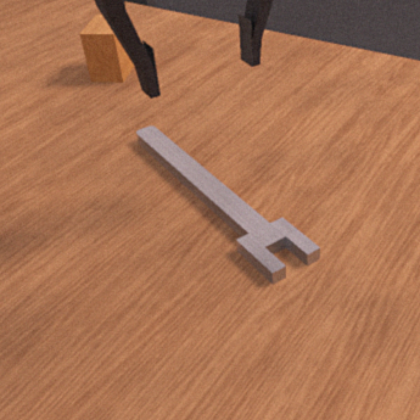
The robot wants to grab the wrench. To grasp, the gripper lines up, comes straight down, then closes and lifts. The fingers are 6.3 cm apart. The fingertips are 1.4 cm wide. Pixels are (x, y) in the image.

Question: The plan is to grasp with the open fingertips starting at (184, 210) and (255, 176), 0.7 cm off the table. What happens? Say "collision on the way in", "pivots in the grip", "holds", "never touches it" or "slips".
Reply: holds
